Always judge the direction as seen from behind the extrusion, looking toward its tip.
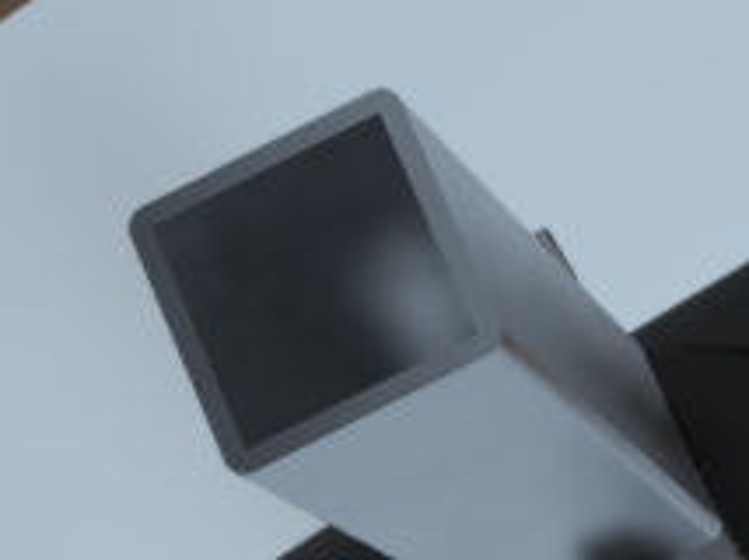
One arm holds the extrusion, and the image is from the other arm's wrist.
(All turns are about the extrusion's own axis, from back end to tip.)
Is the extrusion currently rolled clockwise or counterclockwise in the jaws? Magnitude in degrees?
6 degrees counterclockwise
